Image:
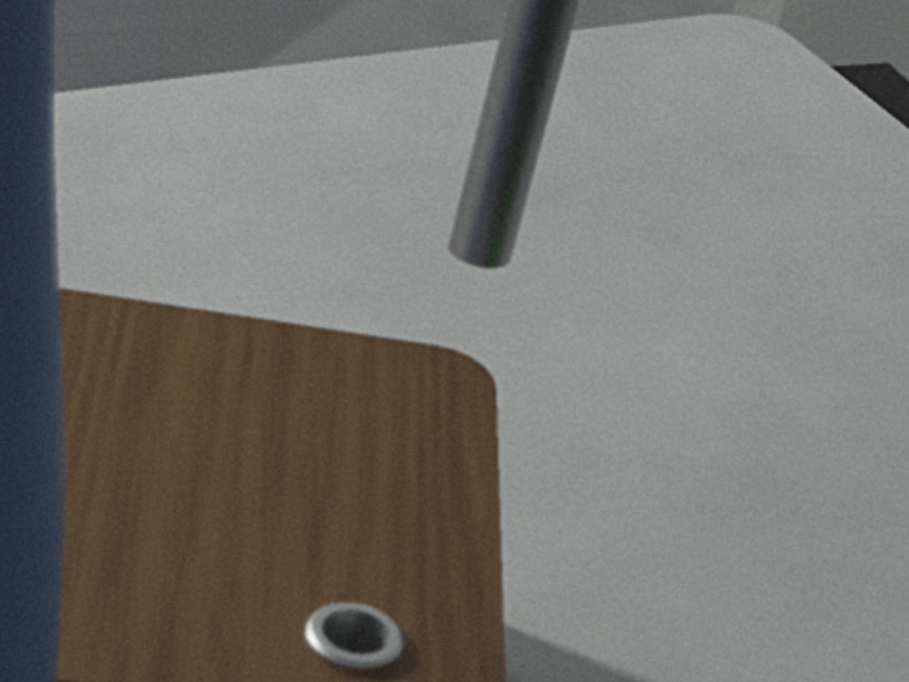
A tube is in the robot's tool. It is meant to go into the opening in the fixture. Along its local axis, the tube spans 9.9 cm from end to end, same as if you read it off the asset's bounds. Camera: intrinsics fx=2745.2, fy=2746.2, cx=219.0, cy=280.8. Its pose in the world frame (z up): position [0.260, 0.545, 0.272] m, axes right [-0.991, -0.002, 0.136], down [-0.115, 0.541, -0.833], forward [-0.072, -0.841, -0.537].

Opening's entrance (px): (355, 631)
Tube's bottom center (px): (479, 251)
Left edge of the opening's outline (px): (322, 624)
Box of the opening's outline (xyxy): [321, 609, 389, 654]
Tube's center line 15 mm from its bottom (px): (514, 116)
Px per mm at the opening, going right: 10.3
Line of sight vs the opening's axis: 51°
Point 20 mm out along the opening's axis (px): (390, 468)
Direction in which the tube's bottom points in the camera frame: [-0.17, 0.85, 0.50]
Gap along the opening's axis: 33.1 mm
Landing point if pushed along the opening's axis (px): (420, 518)
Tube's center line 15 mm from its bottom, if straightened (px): (509, 118)
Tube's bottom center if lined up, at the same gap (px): (414, 355)

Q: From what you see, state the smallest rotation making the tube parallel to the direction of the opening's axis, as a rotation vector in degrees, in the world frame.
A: [-2, 2, 0]

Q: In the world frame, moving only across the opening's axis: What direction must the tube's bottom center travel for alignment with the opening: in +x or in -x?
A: +x

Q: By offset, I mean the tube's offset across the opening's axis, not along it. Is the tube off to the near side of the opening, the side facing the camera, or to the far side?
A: far

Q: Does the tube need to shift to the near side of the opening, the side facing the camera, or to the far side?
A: near

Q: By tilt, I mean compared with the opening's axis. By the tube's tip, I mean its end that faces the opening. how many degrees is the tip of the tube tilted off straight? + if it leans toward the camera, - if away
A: +3°

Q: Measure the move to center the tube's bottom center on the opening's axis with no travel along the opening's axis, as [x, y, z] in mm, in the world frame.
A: [7.6, 19.4, 0.0]

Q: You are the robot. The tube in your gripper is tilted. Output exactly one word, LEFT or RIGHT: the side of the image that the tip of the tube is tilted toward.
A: LEFT

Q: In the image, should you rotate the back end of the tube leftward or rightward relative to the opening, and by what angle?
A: Leftward, 2°

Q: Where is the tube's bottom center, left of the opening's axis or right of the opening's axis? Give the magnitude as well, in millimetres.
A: 3.9 mm right

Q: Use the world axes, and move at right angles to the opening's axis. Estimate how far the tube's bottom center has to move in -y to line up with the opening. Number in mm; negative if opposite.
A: -19.4
